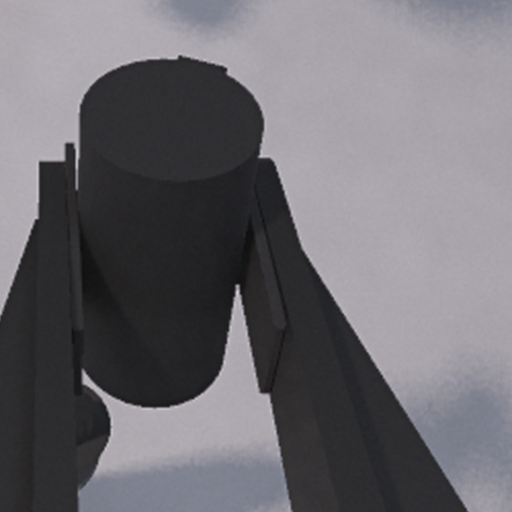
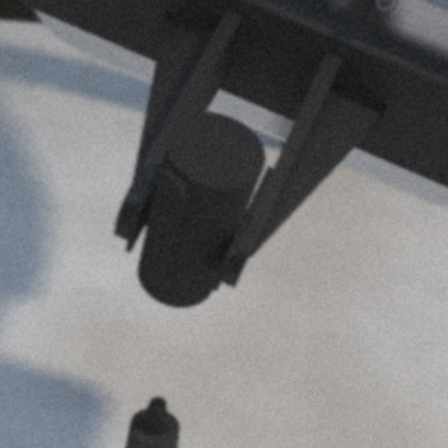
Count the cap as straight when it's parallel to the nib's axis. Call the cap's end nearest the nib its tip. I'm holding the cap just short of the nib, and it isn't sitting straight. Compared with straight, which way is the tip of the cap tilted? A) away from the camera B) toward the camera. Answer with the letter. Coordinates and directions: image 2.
A
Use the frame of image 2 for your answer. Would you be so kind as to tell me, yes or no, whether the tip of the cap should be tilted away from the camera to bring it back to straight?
No
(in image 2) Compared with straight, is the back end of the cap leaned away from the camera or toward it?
Toward the camera
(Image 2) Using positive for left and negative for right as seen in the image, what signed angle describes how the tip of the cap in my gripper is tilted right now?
6°
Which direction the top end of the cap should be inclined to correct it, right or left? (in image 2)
It should be inclined to the left.
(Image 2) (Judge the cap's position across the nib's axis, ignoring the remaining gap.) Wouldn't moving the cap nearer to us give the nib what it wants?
Yes
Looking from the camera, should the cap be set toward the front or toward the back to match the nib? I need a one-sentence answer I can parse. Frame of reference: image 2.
It should be set toward the front.
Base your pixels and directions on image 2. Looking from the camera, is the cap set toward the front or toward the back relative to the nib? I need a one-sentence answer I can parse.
It is set toward the back.
